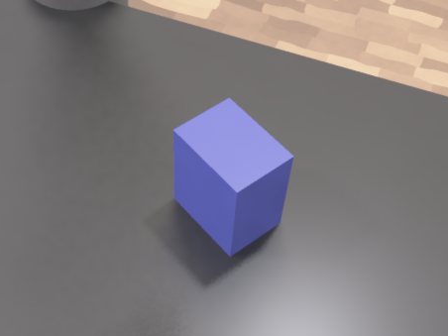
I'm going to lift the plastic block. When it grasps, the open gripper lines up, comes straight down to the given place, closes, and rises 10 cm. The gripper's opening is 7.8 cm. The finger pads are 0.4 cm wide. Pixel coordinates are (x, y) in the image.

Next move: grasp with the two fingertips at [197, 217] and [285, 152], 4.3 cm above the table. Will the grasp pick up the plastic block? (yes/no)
yes
